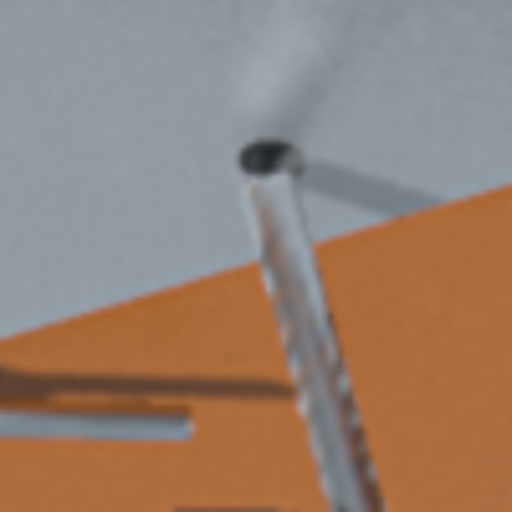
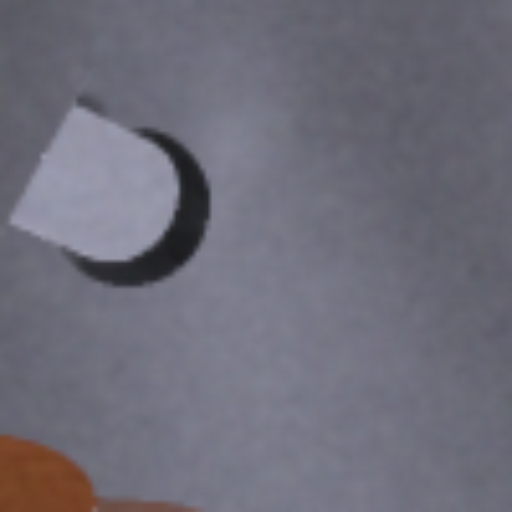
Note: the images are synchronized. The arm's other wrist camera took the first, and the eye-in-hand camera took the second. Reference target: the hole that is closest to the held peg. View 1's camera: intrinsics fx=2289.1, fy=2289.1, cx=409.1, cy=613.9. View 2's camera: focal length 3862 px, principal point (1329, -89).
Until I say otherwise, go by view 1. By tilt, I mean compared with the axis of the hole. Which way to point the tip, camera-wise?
Away from the camera.
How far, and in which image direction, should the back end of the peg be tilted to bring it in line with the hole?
16° to the left
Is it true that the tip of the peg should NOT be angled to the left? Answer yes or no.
yes
